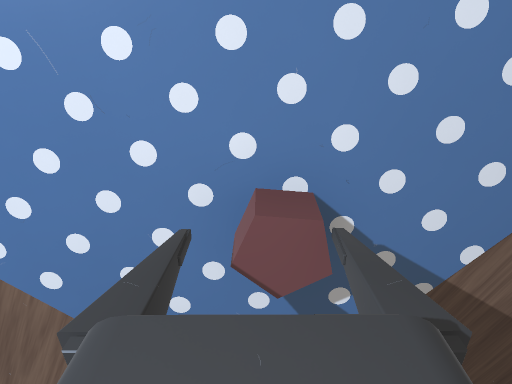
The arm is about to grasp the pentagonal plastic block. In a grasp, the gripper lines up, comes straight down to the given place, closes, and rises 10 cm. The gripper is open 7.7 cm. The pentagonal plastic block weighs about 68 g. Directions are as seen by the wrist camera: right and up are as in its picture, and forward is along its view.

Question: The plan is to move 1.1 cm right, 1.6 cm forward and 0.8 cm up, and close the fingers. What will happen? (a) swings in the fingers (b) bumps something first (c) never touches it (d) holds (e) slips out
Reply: d

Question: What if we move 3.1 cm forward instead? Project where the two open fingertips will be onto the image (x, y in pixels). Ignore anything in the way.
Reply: (201, 226) and (320, 226)

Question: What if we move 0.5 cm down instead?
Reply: (191, 241) and (331, 240)

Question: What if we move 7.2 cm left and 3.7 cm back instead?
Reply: (6, 244) and (183, 243)

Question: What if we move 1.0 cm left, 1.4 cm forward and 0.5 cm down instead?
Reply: (180, 238) and (309, 237)
